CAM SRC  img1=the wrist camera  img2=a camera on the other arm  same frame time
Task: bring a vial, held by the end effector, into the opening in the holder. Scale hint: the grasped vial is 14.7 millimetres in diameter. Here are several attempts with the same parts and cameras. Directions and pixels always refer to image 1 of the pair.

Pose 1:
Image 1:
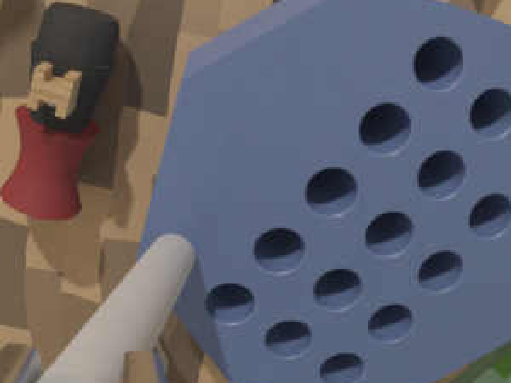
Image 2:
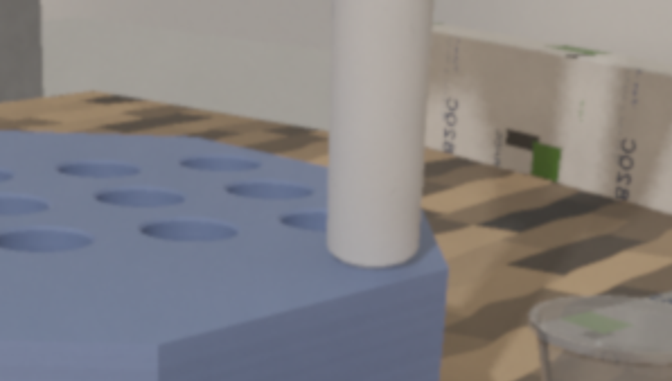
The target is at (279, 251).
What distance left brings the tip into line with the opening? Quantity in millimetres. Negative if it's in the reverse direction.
-34.6
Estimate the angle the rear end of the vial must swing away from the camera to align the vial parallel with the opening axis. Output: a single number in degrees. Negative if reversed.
+14

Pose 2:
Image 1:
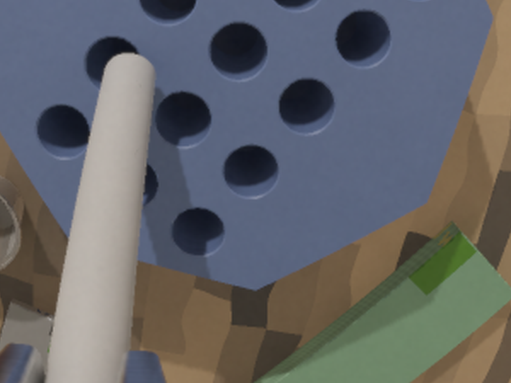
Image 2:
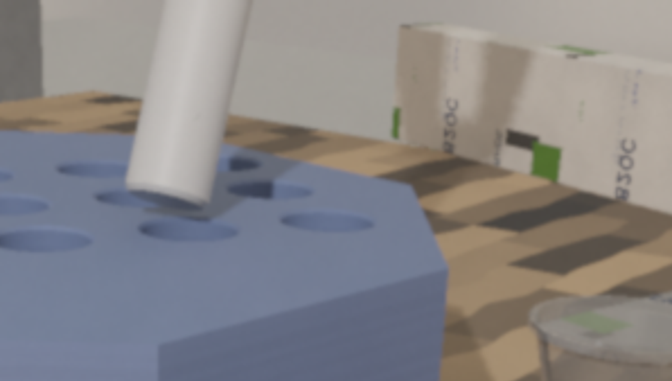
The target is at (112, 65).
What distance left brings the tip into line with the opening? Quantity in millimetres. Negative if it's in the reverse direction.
+5.7
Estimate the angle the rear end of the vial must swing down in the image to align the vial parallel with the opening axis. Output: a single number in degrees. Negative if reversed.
-25

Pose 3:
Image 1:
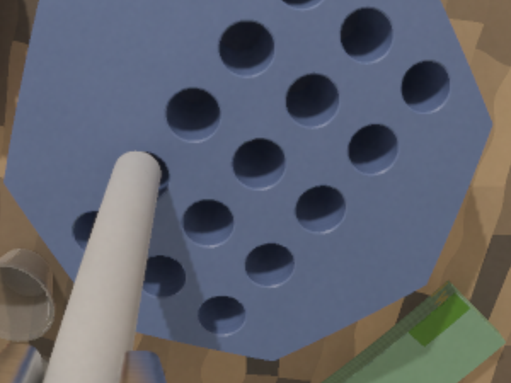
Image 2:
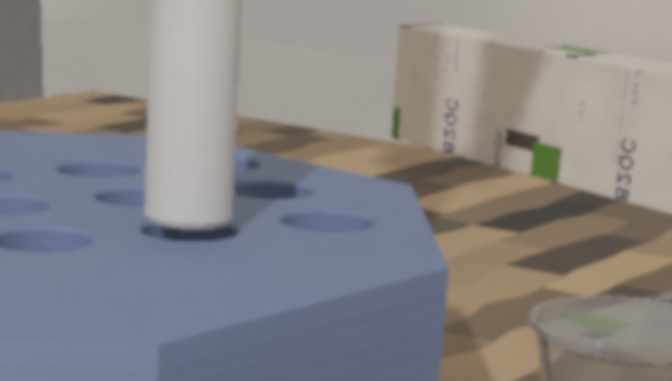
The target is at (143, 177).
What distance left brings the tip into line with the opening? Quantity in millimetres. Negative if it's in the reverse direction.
-2.2
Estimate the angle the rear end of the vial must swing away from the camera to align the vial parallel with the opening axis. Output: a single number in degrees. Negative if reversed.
-3
